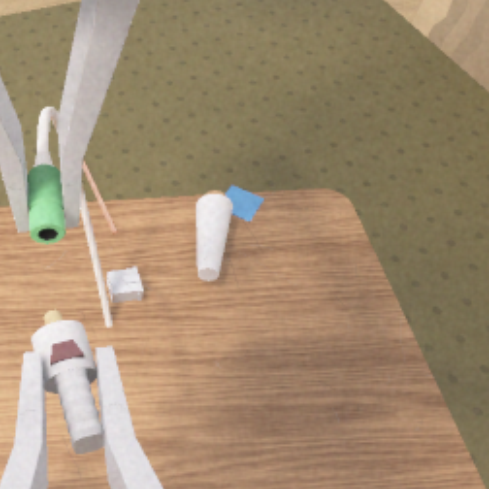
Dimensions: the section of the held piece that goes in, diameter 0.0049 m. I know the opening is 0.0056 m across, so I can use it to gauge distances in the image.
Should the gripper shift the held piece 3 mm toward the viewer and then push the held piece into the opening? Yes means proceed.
No. Swing the held piece's tail end 11 degrees to the left, pivoting on its tip. Then make that move, and slide it straight in.
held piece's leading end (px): (52, 314)
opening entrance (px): (47, 234)
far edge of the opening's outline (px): (48, 240)
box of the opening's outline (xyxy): [38, 228, 57, 240]
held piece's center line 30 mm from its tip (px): (81, 416)
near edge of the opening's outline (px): (47, 228)
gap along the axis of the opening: 25 mm
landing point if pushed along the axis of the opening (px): (47, 240)
